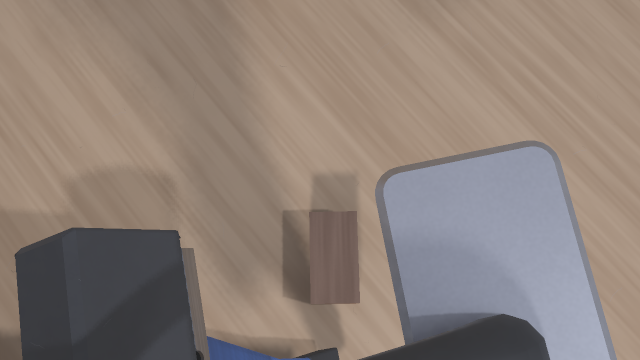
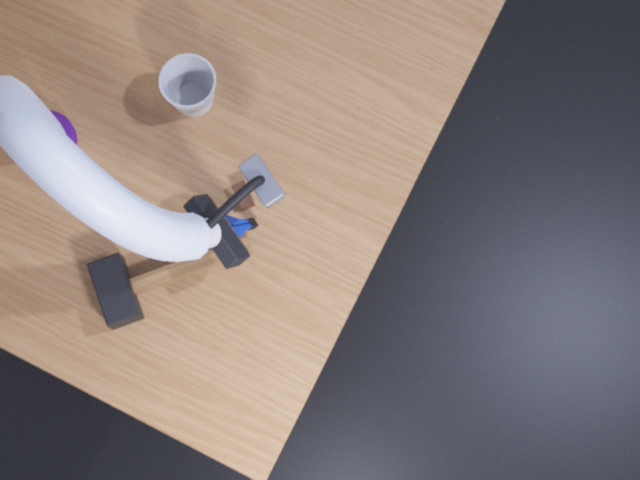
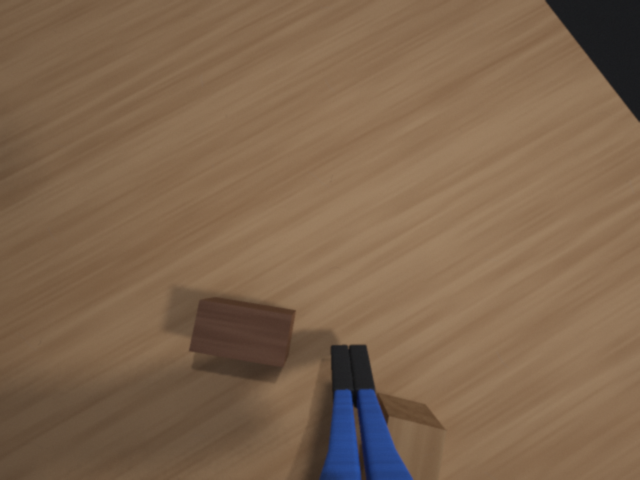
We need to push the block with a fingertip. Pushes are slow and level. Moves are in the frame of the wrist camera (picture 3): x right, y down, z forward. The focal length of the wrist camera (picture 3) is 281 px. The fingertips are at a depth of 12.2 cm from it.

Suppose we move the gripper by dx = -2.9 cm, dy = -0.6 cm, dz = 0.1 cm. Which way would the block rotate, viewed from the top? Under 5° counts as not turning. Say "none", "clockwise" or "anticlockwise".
none
